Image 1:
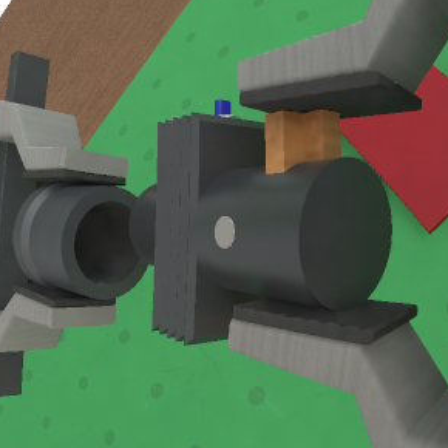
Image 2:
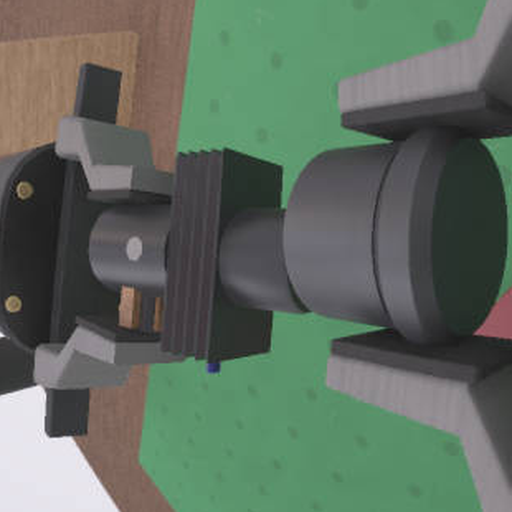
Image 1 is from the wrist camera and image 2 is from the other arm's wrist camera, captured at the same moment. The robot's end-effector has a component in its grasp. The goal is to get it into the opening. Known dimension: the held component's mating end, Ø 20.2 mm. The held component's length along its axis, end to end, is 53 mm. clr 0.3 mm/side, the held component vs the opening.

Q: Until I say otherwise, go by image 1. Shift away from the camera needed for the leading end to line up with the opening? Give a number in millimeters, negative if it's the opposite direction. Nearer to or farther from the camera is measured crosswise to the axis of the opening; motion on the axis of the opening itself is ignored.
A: -6

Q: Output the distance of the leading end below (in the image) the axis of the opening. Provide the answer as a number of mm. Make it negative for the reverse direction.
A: -6

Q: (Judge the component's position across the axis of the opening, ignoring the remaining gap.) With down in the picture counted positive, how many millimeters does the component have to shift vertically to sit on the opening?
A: 6 mm

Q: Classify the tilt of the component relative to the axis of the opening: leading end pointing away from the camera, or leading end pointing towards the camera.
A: Away

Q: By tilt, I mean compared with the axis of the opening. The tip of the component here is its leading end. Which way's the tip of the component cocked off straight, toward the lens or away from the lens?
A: Away
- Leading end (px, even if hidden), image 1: [165, 225]
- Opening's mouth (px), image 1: [110, 243]
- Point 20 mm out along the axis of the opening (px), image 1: [167, 251]
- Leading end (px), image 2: [312, 261]
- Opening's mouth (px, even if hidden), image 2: [341, 233]
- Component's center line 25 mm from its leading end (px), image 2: [210, 254]
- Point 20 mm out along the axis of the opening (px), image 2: [259, 230]
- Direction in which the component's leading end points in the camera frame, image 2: [0.74, -0.03, -0.68]
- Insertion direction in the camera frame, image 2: [0.56, -0.05, -0.82]
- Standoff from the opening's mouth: 12 mm
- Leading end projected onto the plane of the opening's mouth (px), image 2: [363, 266]
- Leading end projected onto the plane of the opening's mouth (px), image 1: [133, 222]
